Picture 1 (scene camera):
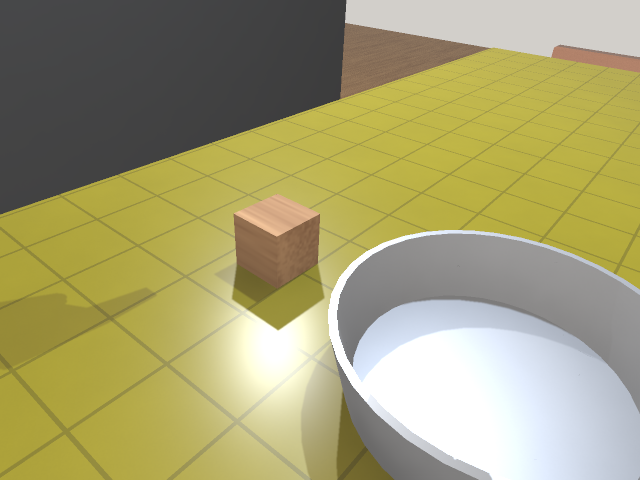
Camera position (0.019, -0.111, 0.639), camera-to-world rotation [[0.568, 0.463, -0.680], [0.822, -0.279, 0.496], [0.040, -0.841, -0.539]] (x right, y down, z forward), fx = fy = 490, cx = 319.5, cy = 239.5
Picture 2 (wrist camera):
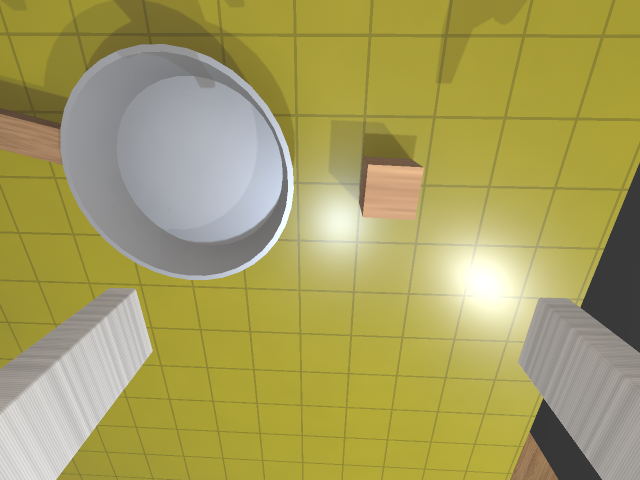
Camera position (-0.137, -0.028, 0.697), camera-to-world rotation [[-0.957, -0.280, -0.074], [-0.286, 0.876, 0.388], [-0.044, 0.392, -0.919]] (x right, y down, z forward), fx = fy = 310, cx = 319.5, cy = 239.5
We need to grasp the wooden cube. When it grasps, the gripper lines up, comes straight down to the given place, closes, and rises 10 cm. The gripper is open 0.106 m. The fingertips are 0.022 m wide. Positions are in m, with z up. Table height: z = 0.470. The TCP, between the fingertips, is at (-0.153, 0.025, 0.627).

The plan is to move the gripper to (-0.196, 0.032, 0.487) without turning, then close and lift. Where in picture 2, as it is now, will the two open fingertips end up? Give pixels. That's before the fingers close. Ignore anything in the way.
(314, 220) and (465, 222)

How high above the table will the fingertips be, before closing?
0.017 m

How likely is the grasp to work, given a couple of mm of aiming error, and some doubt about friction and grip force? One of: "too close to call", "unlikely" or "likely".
too close to call
